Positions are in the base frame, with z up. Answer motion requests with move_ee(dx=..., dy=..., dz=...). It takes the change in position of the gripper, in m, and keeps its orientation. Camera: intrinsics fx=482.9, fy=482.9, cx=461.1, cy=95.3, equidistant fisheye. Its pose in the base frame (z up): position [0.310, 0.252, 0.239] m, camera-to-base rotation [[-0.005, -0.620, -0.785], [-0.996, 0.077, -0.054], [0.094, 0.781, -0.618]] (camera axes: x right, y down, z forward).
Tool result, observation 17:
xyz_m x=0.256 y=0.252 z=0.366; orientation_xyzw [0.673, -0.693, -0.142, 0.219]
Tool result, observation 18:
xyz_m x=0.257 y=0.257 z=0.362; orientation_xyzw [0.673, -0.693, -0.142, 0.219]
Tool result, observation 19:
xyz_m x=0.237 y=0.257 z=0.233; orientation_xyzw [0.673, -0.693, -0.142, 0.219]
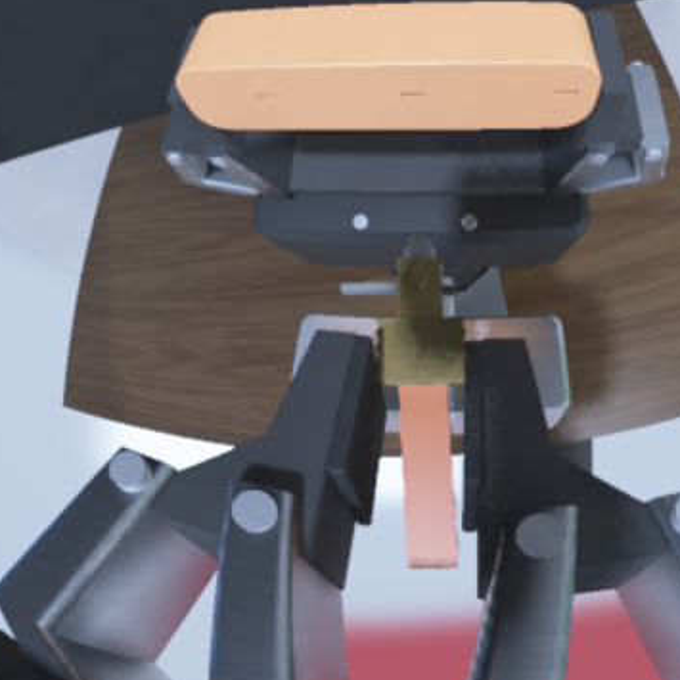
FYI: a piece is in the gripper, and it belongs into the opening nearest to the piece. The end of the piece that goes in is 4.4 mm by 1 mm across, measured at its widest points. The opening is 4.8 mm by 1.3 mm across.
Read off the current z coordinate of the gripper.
0.233 m
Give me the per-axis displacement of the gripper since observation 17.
x=-0.019 y=0.005 z=-0.133
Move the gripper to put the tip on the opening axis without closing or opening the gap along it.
move_ee(dx=0.003, dy=0.002, dz=0.000)
